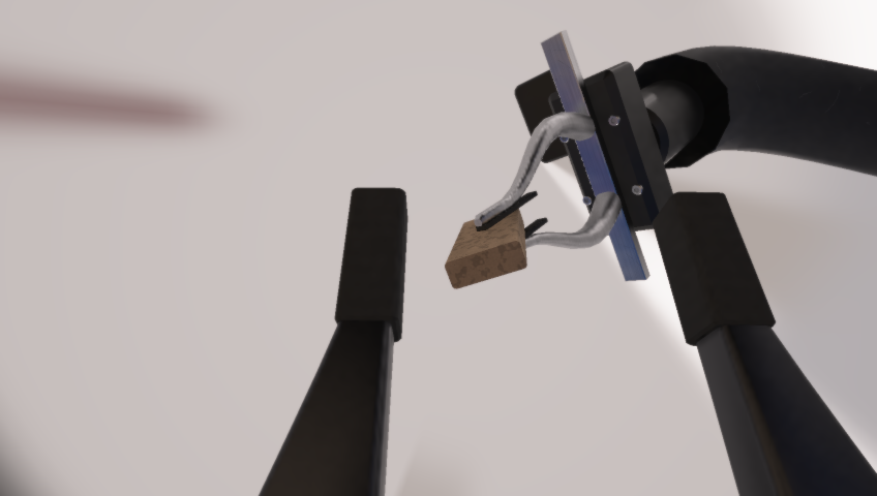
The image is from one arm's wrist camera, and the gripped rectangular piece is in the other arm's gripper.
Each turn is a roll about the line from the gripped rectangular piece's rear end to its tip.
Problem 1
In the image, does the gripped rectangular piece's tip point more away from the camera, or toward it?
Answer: toward
